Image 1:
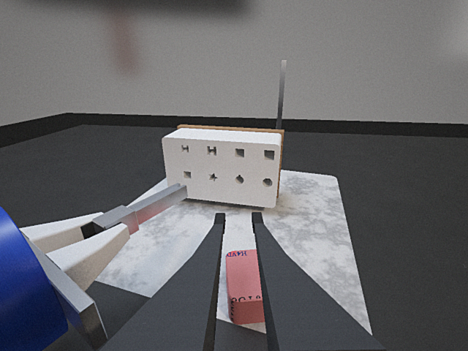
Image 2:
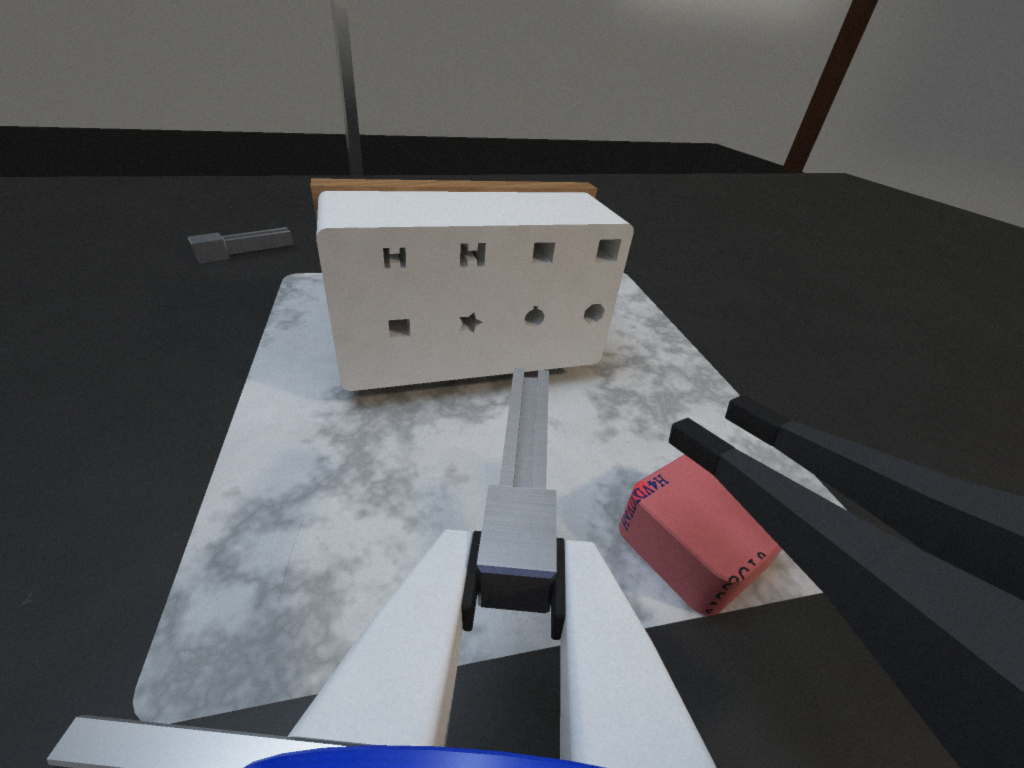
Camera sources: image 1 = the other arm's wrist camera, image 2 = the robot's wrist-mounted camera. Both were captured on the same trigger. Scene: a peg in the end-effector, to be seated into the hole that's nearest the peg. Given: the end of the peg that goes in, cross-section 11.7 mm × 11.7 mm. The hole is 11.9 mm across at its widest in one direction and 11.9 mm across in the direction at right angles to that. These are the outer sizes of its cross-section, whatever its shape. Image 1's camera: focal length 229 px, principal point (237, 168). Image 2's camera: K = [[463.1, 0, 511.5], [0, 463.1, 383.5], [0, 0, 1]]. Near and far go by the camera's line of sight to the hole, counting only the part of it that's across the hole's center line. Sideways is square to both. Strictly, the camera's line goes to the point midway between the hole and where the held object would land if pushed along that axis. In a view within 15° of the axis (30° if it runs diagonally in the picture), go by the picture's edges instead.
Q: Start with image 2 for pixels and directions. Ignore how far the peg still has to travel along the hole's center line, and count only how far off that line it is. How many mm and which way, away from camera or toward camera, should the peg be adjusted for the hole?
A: 7.8 mm toward the camera.
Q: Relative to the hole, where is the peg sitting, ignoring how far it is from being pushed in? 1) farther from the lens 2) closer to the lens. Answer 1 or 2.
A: 1
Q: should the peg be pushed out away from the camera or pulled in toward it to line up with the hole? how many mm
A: pulled in toward the camera, 7.8 mm
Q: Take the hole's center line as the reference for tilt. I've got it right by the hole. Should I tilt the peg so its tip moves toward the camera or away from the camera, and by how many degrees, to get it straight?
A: Tip toward the camera, 11.1°
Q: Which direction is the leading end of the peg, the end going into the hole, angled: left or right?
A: right
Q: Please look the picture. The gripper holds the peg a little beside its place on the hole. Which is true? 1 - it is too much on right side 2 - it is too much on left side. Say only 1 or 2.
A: 2
